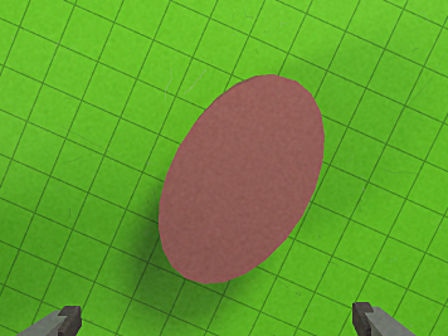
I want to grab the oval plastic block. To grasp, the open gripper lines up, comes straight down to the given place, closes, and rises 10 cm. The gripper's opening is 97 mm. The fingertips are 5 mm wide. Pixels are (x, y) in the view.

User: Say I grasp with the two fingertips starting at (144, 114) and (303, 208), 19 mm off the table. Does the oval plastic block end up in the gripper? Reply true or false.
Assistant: true
